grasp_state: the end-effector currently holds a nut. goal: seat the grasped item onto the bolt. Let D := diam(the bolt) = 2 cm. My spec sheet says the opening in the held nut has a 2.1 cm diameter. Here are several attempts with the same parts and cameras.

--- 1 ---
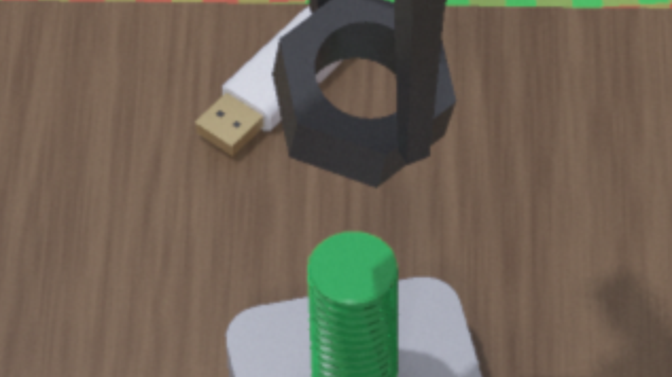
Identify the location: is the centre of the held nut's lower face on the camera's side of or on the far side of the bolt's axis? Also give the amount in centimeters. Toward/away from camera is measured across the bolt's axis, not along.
camera's side, 0.09 cm
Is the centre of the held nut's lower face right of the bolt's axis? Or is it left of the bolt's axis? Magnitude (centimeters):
right, 0.16 cm
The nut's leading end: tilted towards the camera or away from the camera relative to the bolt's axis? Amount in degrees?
away, 14 degrees
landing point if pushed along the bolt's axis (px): [360, 269]

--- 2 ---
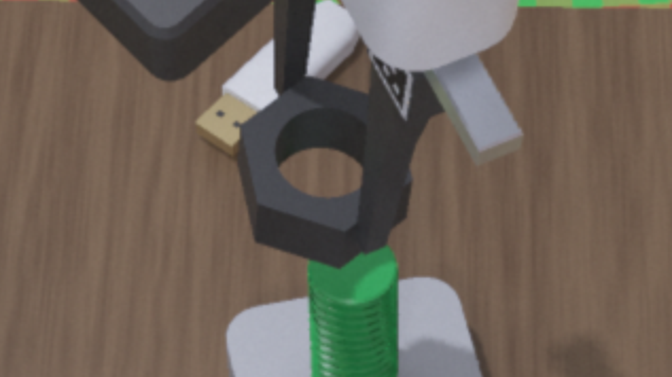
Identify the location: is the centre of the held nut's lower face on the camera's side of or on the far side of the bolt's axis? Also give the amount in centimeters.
camera's side, 0.25 cm
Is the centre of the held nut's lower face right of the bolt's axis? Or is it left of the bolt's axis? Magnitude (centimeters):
left, 0.62 cm
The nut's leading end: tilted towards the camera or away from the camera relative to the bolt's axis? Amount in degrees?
away, 9 degrees
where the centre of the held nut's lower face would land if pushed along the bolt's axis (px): [324, 275]

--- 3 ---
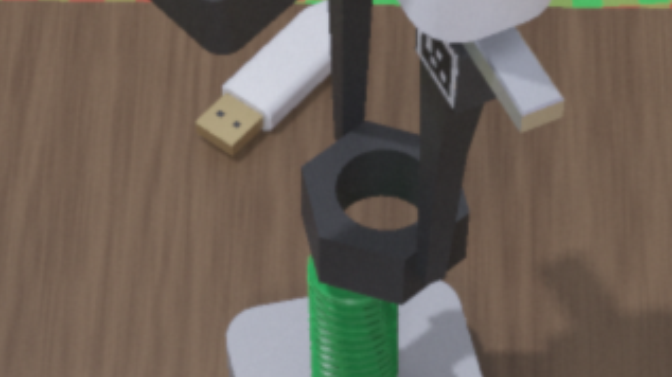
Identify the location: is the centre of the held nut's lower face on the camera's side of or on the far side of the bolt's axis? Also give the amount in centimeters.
far side, 0.13 cm
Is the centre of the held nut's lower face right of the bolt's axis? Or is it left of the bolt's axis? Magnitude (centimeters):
right, 0.65 cm
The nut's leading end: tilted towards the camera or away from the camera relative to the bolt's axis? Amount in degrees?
away, 1 degree
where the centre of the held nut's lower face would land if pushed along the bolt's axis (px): [383, 260]

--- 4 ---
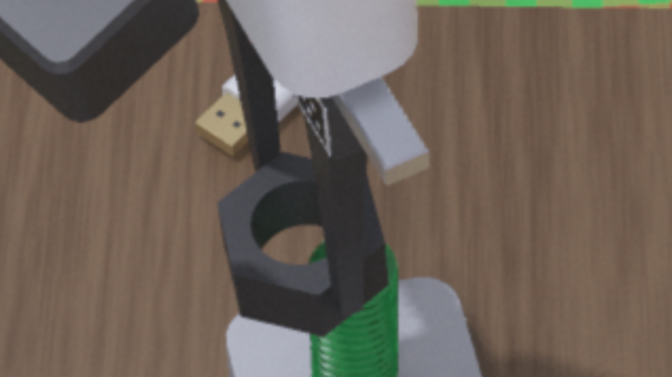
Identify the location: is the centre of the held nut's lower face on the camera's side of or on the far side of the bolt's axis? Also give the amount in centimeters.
camera's side, 0.49 cm
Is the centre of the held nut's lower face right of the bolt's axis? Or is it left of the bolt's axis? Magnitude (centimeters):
left, 1.00 cm
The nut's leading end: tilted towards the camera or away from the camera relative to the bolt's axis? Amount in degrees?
away, 3 degrees
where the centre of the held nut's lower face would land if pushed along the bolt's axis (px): [306, 285]

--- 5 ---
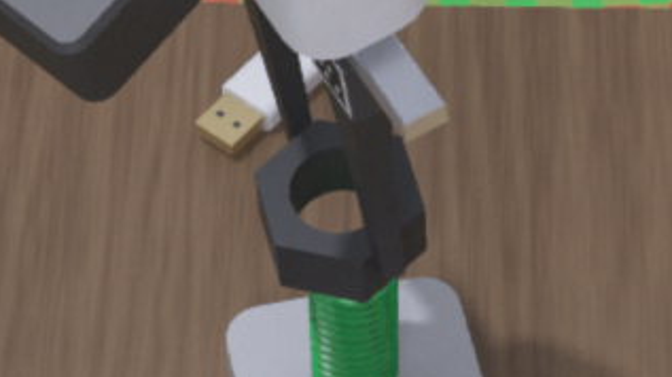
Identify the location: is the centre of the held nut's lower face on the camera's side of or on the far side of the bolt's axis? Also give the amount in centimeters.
camera's side, 0.01 cm
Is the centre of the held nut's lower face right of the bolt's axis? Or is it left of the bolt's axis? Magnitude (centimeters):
left, 0.20 cm
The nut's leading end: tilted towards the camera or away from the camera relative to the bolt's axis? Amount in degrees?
away, 5 degrees
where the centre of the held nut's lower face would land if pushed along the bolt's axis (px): [343, 266]

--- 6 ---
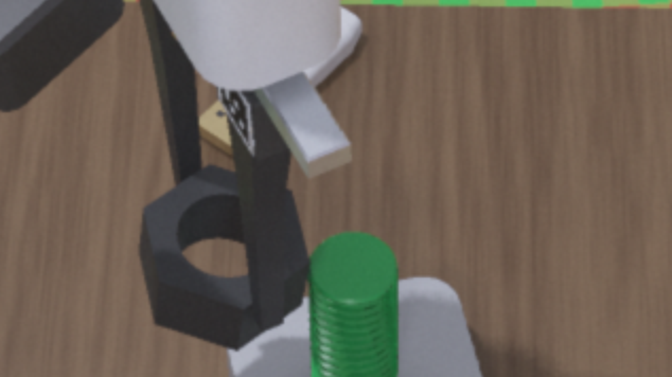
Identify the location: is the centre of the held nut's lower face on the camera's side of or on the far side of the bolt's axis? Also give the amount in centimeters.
camera's side, 0.42 cm
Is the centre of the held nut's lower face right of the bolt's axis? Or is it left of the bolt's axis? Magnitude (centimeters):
left, 2.86 cm
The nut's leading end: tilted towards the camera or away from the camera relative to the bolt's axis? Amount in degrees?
away, 3 degrees
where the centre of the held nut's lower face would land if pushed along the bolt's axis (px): [220, 287]

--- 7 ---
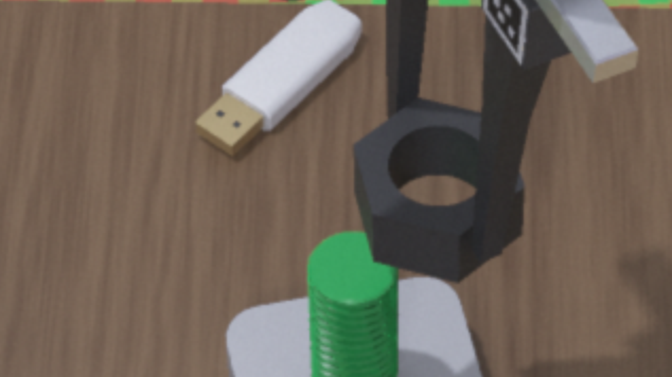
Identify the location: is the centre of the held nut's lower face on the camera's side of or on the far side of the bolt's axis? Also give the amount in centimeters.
camera's side, 0.10 cm
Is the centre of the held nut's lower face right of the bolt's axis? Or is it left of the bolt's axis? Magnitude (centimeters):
right, 1.81 cm
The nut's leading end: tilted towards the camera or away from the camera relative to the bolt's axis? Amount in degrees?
0 degrees
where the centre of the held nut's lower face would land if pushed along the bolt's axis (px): [436, 269]

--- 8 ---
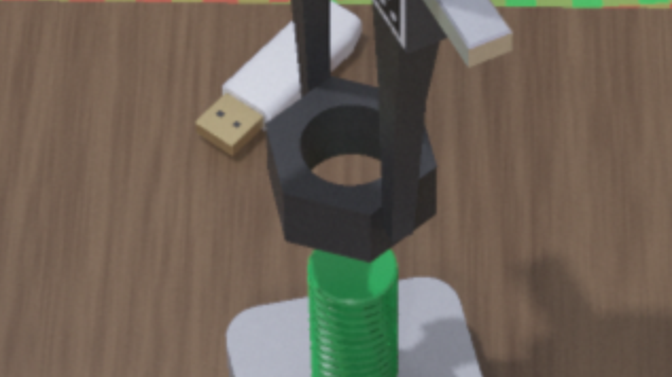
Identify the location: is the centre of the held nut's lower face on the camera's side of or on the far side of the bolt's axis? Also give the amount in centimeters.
0.00 cm
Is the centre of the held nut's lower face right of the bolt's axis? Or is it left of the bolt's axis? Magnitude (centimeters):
0.00 cm
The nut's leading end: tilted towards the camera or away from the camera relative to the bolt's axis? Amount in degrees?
0 degrees
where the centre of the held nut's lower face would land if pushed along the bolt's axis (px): [352, 265]
